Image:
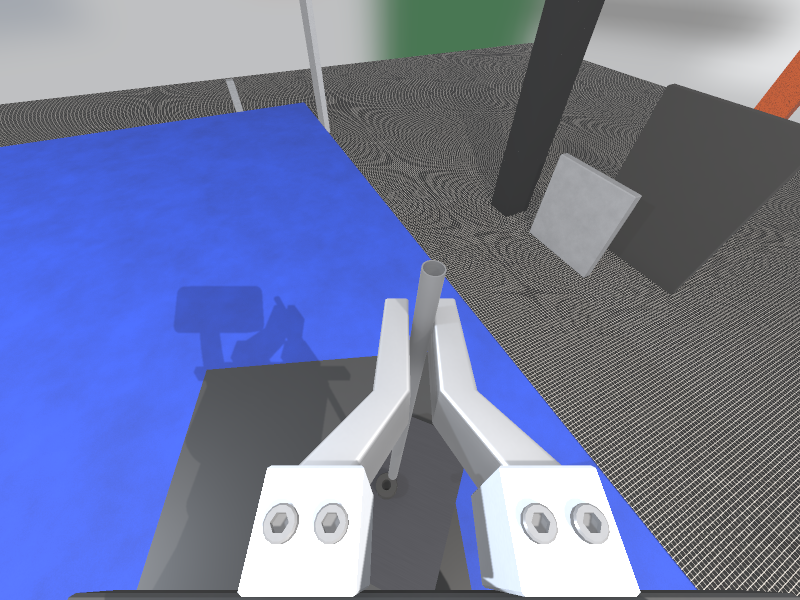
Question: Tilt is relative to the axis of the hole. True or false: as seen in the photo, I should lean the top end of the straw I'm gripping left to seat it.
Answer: True

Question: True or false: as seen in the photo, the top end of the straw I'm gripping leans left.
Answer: False

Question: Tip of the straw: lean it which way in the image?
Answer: Right

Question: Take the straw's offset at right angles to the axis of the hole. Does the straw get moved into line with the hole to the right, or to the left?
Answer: left

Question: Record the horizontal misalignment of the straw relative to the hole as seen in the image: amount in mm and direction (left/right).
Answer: 4.2 mm right

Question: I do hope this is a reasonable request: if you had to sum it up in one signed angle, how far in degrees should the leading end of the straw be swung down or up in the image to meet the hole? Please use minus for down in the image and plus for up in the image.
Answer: +2.0°
